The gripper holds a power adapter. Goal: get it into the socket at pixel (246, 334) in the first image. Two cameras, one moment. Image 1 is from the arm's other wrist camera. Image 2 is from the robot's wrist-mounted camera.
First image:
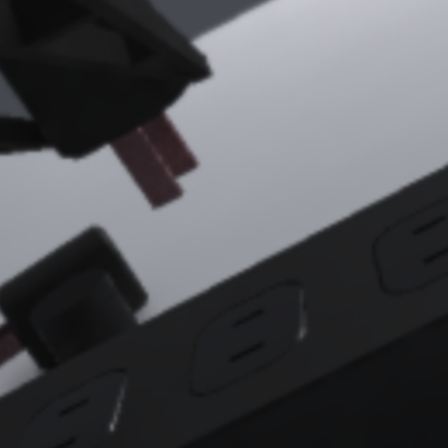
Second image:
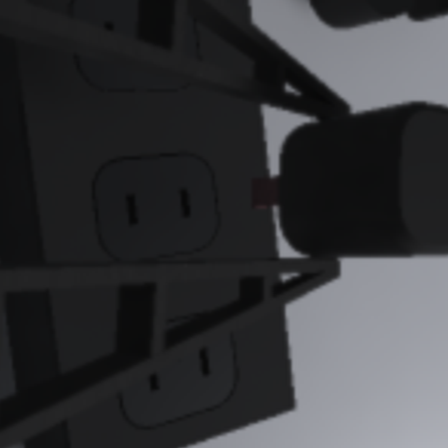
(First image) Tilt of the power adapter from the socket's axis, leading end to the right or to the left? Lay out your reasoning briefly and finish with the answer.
Leading end at [178, 187]
20 mm back along its center line: [118, 98]
If it were straight, that would be at [122, 96]
The difference has a component of 4.5 px to the left
At about 5.58 px/mm, that's 4.5 / 5.58 = 0.8 mm
Its rear end leans asin(0.8 / 20) = 2° that way, so its leading end points to the right
Final answer: right
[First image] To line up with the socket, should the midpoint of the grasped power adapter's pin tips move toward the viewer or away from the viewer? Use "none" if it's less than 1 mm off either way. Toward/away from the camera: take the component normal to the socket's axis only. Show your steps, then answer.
The first image: leading end at [178, 187], socket at [246, 334]
The second image: leading end at [279, 195], socket at [159, 206]
Let g be the gap along the axis, d the offset away from the first image's camera, and s the offset to the right in the first image
s ≈ 3.6 mm
In the first image it looks 29.7 mm out along the axis: 0.92 g + 0.4 d = 29.7
In the second image it looks 24.6 mm out along the axis: 0.44 g + 0.84 d + 0.32 s = 24.6
Solving: g = 26.1 mm, d = 14.2 mm
Final answer: toward
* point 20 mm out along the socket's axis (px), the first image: [190, 244]
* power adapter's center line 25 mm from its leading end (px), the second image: [350, 188]
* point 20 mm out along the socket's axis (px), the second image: [204, 205]
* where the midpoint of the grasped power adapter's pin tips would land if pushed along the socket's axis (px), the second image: [216, 198]
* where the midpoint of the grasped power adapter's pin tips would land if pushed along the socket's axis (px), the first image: [247, 299]
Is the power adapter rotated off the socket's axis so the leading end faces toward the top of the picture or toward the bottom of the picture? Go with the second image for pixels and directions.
down
